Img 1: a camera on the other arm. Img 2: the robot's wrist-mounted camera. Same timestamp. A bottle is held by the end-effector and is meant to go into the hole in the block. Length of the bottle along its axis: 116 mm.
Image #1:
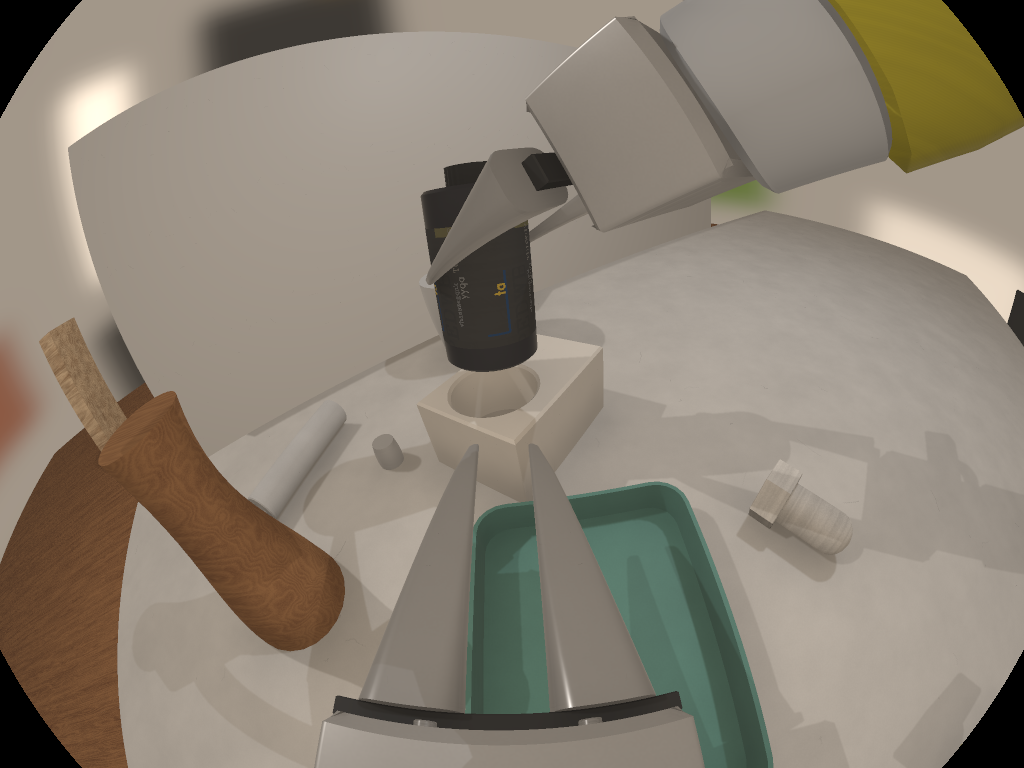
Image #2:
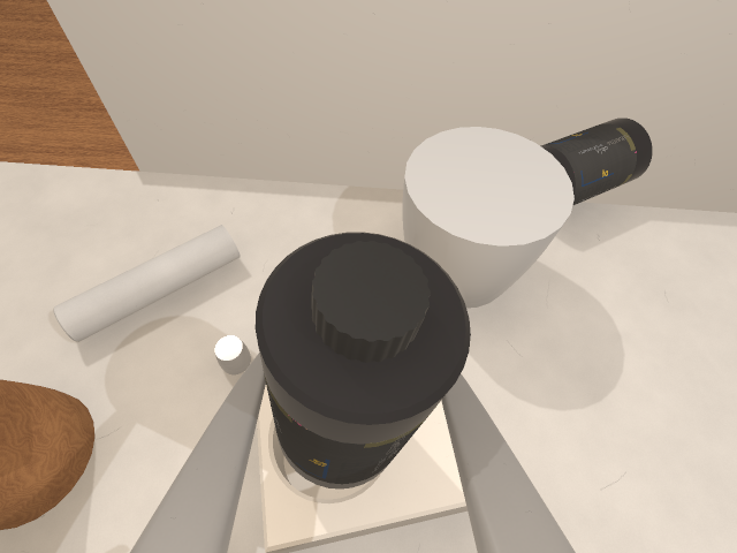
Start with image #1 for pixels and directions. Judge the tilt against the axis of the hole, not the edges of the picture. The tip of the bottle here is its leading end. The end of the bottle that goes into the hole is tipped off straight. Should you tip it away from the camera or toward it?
away

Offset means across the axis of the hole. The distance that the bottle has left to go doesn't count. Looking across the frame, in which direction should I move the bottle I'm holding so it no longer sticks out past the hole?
To the left.

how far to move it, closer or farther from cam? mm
closer, 3 mm

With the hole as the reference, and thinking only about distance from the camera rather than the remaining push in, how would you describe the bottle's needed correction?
Closer to the camera

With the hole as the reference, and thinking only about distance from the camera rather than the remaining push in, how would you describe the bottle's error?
Further from the camera than the target

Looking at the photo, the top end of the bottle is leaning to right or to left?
right

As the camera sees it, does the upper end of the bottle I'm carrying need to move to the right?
No
